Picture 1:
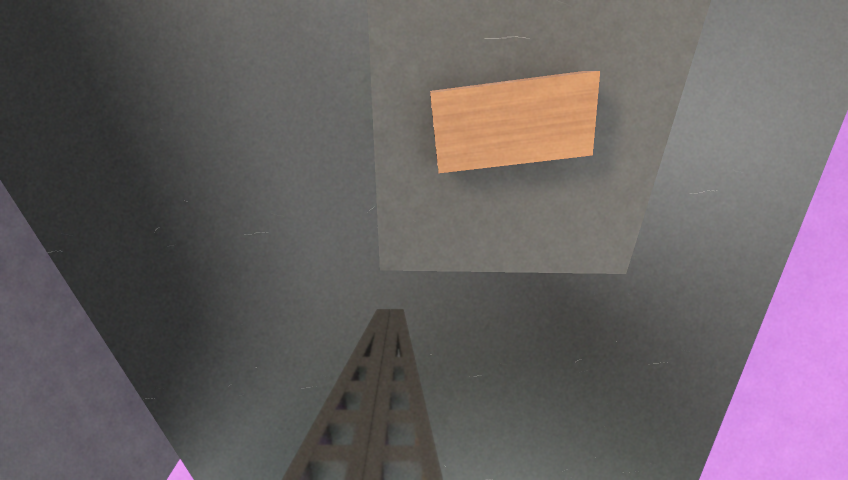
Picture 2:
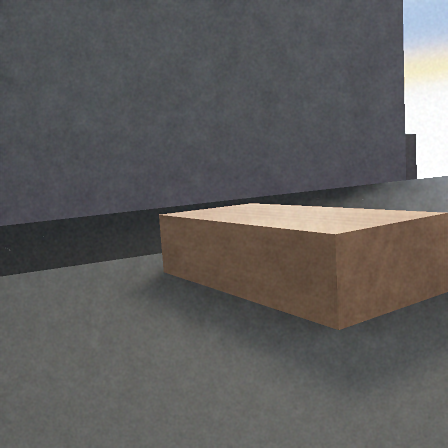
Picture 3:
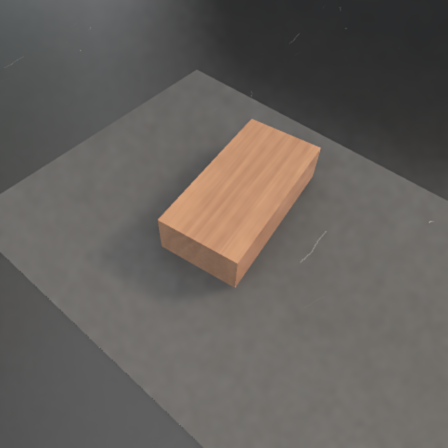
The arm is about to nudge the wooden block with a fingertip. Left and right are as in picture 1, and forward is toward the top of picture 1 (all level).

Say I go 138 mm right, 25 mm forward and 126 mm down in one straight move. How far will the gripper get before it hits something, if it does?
All the way
